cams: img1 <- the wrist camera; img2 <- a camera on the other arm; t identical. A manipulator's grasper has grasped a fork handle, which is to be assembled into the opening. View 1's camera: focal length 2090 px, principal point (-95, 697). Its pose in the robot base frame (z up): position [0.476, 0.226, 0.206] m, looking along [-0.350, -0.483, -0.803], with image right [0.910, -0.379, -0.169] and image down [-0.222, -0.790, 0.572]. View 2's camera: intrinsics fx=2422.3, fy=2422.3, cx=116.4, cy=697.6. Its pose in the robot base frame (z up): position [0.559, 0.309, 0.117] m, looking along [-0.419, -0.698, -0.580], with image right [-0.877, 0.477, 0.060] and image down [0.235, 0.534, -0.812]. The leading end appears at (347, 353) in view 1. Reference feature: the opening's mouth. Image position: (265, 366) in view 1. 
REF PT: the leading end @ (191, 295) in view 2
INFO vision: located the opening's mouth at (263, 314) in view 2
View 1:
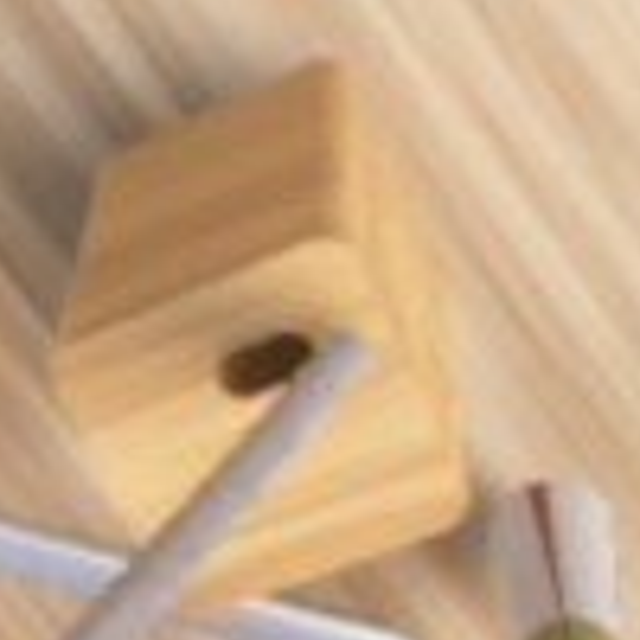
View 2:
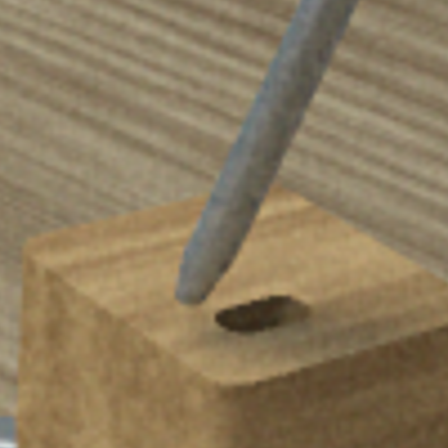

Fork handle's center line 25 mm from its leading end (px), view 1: (252, 463)
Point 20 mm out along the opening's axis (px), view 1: (258, 463)
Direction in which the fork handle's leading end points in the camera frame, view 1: [0.49, -0.50, 0.71]
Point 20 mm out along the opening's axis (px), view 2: (284, 111)
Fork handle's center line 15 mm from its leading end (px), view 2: (259, 150)
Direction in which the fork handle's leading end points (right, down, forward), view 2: [-0.39, 0.77, 0.51]
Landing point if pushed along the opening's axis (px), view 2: (188, 332)
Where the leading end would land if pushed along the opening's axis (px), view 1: (347, 336)
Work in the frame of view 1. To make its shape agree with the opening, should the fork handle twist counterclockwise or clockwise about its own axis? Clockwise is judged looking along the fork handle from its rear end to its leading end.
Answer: Clockwise
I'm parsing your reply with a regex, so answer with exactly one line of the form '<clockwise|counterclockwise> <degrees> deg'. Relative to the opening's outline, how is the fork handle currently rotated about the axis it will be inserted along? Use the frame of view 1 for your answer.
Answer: counterclockwise 36 deg
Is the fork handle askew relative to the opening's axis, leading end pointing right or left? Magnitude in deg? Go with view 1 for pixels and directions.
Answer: Right, 19 degrees
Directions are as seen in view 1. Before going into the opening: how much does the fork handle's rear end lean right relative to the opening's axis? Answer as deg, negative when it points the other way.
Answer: -19
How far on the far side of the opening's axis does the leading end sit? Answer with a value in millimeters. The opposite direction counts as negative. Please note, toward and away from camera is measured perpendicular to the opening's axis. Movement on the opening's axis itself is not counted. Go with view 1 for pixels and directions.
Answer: -3.2
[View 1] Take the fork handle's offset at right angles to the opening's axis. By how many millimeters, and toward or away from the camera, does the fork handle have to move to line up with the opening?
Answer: 3.2 mm away from the camera.
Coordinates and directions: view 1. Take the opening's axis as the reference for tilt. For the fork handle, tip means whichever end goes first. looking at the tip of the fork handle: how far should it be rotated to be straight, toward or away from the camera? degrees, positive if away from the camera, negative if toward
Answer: -2°
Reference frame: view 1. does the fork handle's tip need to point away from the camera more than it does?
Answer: no
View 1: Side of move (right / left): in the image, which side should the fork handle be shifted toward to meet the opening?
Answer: Left
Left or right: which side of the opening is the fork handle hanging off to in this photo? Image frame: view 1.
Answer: right
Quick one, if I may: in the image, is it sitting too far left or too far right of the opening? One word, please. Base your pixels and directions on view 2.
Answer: left
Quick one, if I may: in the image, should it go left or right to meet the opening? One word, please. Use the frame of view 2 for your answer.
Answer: right
